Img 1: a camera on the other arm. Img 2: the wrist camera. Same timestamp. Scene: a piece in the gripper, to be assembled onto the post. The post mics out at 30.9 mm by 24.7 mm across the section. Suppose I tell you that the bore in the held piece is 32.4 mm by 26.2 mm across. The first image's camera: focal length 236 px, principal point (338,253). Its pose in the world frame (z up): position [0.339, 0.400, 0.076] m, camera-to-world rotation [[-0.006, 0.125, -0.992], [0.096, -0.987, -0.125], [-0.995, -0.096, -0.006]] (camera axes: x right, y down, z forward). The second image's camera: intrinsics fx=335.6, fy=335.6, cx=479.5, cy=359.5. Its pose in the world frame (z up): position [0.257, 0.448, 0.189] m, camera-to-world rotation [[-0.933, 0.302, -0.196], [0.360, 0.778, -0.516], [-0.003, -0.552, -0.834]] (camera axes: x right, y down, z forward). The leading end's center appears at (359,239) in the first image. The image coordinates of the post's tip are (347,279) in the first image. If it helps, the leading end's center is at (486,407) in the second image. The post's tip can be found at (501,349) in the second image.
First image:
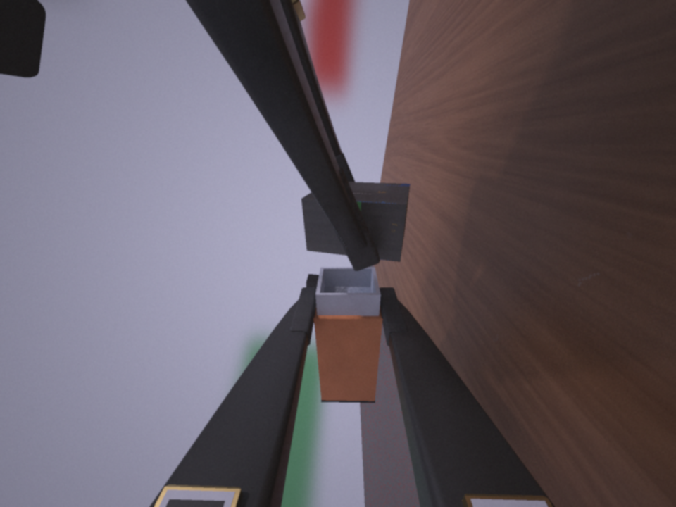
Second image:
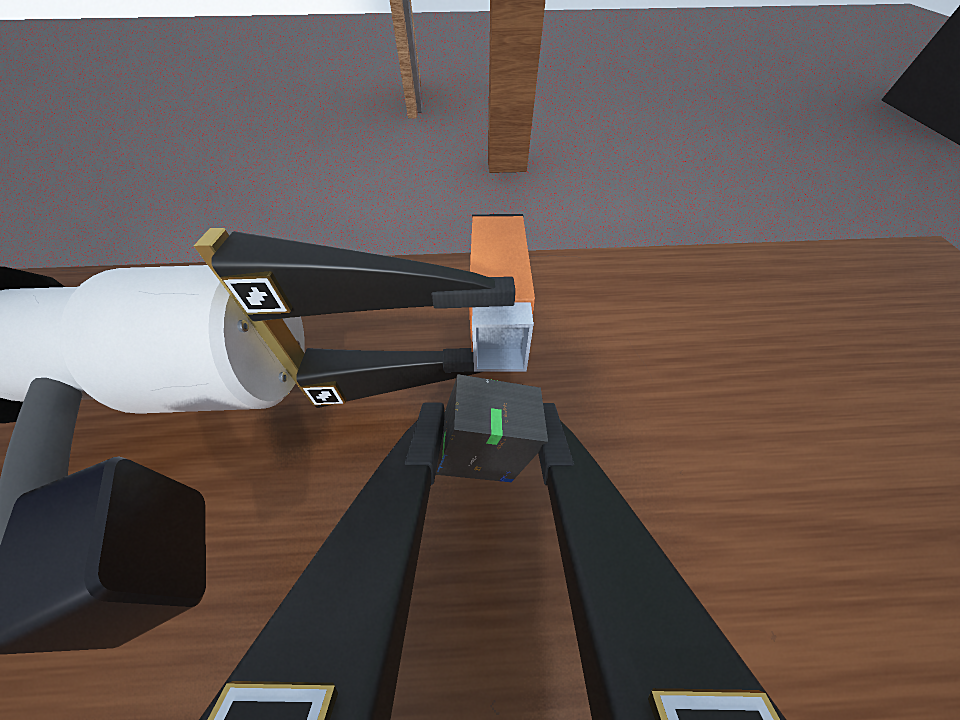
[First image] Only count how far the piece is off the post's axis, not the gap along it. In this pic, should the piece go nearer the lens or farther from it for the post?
Farther

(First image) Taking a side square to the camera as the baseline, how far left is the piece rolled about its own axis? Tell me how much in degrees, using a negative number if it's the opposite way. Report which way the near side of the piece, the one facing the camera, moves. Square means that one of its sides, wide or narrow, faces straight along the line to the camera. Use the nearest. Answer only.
+12
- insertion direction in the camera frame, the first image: [0.02, 0.88, 0.48]

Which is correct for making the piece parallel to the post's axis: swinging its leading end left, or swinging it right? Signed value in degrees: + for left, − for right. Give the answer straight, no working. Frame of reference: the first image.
+1
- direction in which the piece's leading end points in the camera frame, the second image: [0.00, -0.76, 0.65]
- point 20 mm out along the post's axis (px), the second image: (502,387)
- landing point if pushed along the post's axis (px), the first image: (358,287)
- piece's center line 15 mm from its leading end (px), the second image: (486,442)
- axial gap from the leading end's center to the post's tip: 26.1 mm

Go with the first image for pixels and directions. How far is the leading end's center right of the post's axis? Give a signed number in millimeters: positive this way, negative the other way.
+5.4

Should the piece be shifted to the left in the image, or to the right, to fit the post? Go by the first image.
It should be shifted to the left.
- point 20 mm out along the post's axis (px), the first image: (347,245)

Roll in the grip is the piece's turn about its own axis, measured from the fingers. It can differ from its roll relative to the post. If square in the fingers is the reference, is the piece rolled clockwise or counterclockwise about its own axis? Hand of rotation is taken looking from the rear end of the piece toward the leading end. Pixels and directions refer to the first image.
clockwise
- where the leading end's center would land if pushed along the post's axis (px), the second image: (486,357)
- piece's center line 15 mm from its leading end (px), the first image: (360,206)

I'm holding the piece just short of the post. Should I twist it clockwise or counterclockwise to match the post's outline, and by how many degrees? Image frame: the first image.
Counterclockwise, 15 degrees.
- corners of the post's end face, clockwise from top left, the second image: (471,324), (533,324), (526,371), (474,371)
